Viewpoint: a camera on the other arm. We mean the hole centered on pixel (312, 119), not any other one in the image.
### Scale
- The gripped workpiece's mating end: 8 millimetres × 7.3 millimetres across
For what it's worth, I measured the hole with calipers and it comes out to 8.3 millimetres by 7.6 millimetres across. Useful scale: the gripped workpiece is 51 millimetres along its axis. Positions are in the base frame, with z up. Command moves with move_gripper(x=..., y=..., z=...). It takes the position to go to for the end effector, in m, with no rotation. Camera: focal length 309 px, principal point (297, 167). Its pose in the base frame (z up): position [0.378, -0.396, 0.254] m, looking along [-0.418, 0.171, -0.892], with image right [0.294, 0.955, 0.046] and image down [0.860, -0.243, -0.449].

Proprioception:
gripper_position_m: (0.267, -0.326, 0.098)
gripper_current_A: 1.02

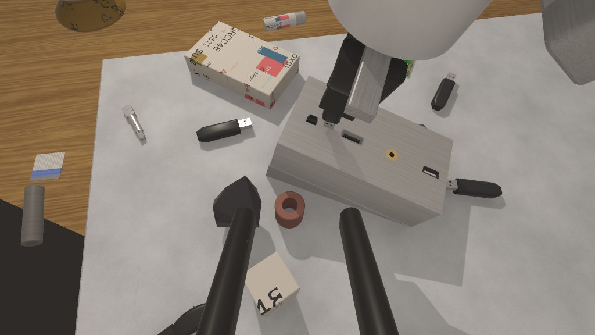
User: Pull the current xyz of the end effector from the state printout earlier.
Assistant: (0.267, -0.326, 0.098)
